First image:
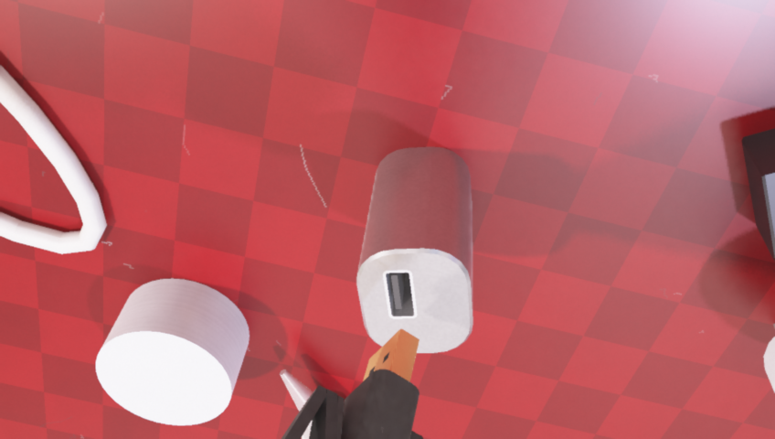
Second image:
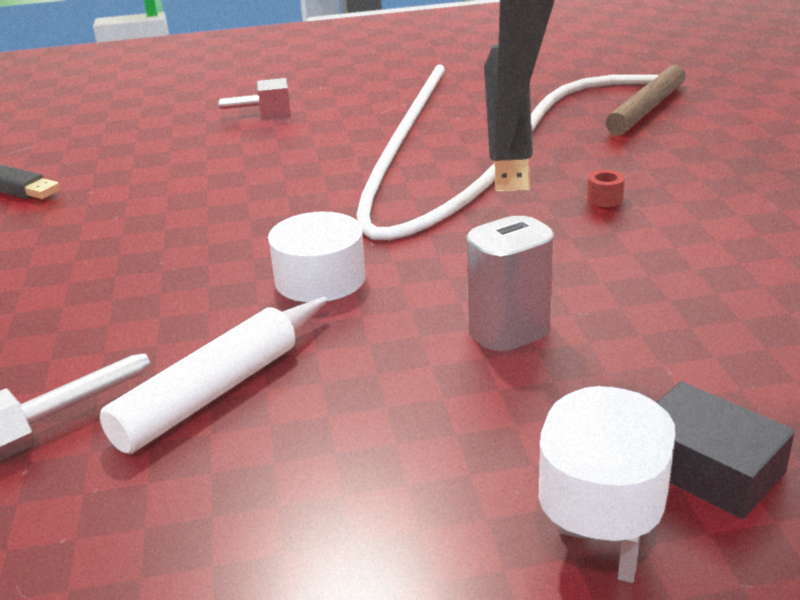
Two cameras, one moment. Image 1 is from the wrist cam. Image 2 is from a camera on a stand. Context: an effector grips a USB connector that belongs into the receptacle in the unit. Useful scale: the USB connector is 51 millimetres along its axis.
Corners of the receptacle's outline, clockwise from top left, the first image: (385, 272), (409, 272), (414, 316), (391, 316)
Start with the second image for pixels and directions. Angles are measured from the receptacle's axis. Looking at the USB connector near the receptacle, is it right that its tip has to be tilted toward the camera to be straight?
No
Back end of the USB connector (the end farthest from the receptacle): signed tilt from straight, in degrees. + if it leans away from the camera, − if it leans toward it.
5°
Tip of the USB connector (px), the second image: (512, 188)
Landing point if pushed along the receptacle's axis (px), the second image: (512, 228)
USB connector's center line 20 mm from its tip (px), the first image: (372, 430)
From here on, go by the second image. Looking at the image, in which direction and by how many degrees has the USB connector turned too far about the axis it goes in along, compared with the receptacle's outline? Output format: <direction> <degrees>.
clockwise 39
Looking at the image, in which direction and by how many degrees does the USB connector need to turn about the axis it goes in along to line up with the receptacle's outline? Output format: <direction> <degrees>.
counterclockwise 39
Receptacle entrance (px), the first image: (400, 294)
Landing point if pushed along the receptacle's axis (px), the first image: (400, 294)
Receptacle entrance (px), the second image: (512, 228)
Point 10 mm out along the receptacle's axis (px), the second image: (512, 203)
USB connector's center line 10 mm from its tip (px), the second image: (511, 161)
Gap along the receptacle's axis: 15.9 mm
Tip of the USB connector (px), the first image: (394, 349)
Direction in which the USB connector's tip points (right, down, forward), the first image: [0.20, -0.58, 0.79]
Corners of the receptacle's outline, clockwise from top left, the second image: (494, 230), (522, 221), (530, 226), (502, 235)
